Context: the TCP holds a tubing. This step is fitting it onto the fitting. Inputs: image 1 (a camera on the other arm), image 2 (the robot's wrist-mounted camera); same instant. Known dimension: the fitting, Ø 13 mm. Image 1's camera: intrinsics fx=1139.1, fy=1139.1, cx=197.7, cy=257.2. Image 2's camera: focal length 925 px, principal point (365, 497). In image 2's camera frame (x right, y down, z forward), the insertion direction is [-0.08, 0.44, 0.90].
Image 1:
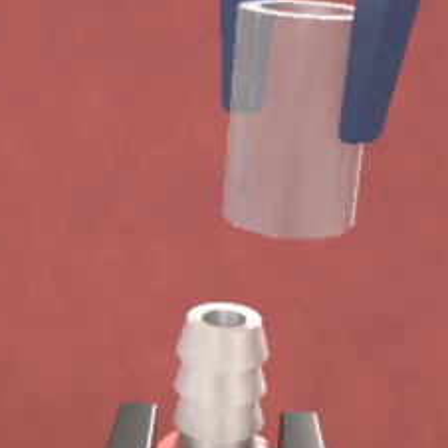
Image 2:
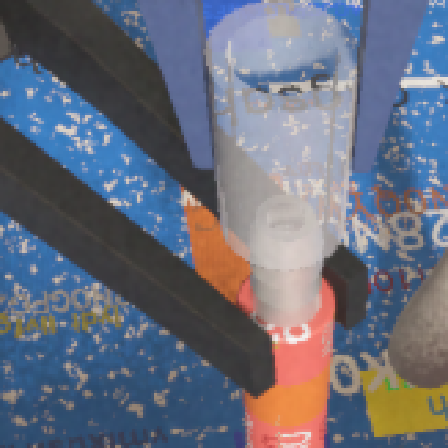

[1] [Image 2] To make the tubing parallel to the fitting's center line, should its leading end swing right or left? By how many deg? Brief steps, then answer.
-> Leading end at (282, 221)
20 mm back along its center line: (283, 116)
If it were straight, that would be at (282, 113)
The difference has a component of 0.5 px right
At about 7.74 px/mm, that's 0.5 / 7.74 = 0.1 mm
Its tail end leans asin(0.1 / 20) = 0° that way
Answer: 0°
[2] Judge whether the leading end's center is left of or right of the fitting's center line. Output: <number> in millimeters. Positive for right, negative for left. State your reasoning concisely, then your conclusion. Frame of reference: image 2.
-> Leading end at (282, 221), fitting at (286, 217)
Gap along the axis ≈ 12.2 mm
Pushed straight on, it lands at (283, 274)
Its miss has a component of 3.2 px left
Scale that way ≈ 6.13 px/mm
Offset = 3.2 / 6.13 = 0.5 mm
Answer: -0.5
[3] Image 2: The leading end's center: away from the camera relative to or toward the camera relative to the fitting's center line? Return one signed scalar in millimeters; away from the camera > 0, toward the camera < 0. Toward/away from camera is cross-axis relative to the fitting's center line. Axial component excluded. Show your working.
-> Image 2: leading end at (282, 221), fitting at (286, 217)
Image 1: leading end at (287, 219), fitting at (224, 318)
Let g be the gap along the axis, d the offset away from image 2's camera, and s the offset to the right in image 2
s ≈ -0.5 mm
In image 2 it looks -0.5 mm out along the axis: 0.68 g + 0.74 d = -0.5
In image 1 it looks 14.6 mm out along the axis: 0.92 g - 0.3 d + 0.27 s = 14.6
Solving: g = 12.2 mm, d = -11.8 mm
Answer: -11.8
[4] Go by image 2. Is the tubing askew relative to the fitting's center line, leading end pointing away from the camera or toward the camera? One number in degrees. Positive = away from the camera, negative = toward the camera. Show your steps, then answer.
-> If it were straight, the tubing would be seen about 42° from end-on
It's seen about 41° from end-on
Its tail end leans 42 - 41 = 1° toward the camera, so its leading end points away from the camera
Answer: 1
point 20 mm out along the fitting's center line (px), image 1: (232, 180)
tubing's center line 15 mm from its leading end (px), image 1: (297, 115)
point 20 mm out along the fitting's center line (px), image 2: (286, 121)
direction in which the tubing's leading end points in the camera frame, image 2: [-0.08, 0.41, 0.91]
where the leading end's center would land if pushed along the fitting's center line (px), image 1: (281, 297)
